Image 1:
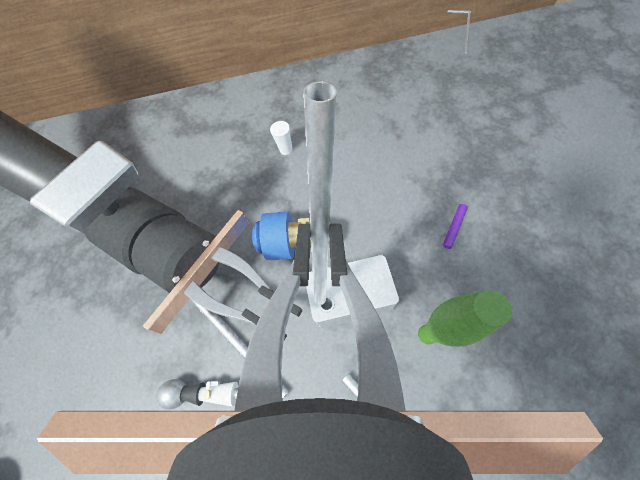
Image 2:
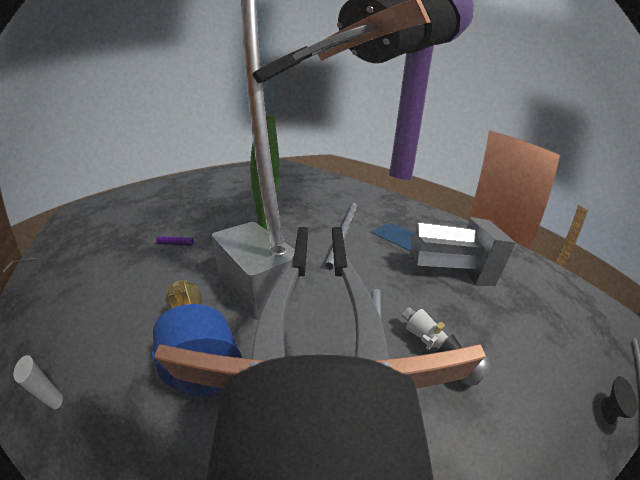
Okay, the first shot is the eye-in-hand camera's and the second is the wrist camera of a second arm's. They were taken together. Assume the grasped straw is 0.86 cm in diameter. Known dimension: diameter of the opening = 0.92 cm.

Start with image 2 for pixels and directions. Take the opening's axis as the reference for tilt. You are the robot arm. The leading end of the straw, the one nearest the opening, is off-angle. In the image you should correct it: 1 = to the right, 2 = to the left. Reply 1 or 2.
2
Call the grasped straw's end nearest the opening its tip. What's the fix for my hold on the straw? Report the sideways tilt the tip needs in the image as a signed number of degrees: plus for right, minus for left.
-8°
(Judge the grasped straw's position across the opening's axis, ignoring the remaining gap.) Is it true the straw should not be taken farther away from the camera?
No
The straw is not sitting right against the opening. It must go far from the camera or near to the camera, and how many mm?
Far from the camera, by 4.9 mm.
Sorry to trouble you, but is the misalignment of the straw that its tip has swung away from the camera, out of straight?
No
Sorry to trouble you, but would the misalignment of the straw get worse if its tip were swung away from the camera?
No
